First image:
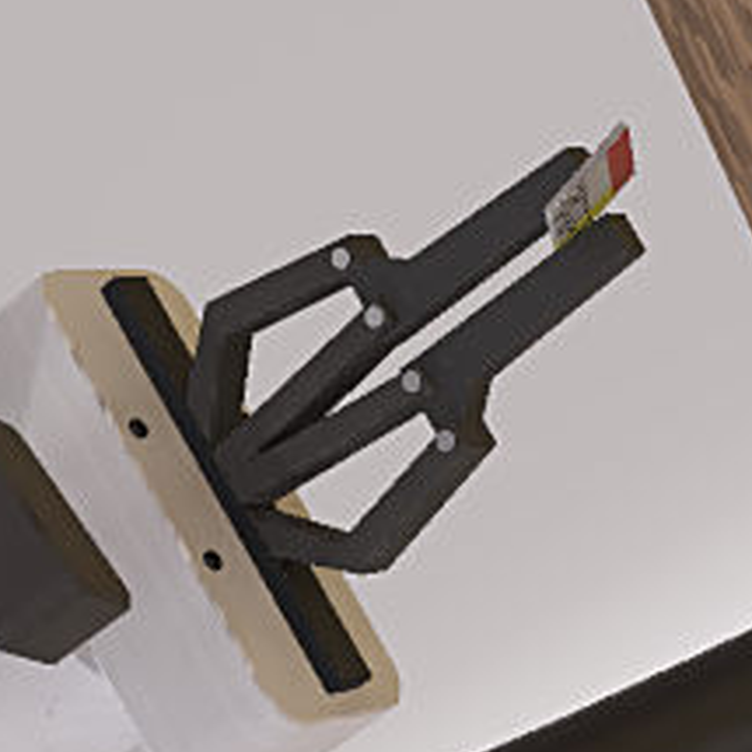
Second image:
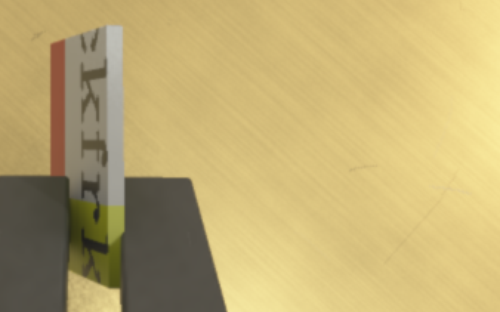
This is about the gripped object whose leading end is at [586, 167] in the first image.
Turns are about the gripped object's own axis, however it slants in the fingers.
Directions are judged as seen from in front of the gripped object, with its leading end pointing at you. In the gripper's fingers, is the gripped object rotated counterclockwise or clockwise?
Counterclockwise
